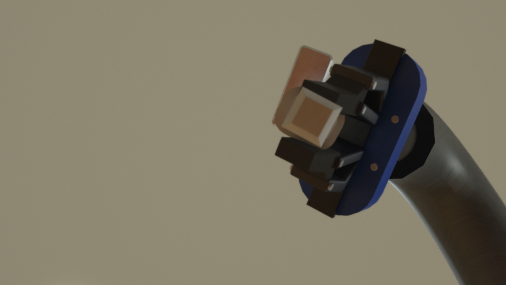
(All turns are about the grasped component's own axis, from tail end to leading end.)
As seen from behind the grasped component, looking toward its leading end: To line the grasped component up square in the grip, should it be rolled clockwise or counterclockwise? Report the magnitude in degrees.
7 deg clockwise
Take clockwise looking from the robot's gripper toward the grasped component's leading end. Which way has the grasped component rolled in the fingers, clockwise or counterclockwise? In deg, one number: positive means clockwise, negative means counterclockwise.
-7
